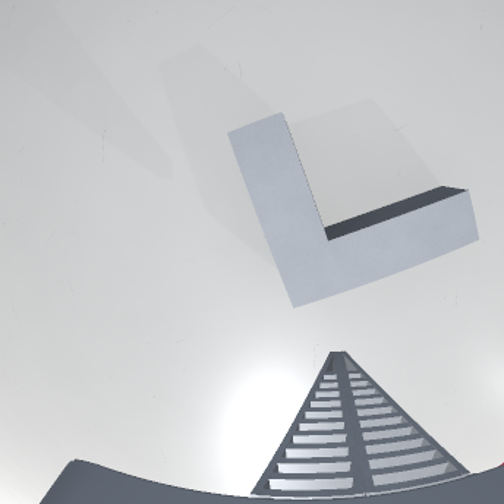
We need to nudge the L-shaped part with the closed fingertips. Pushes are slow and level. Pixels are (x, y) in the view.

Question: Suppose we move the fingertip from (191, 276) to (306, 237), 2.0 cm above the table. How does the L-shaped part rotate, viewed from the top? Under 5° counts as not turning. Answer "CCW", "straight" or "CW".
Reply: straight
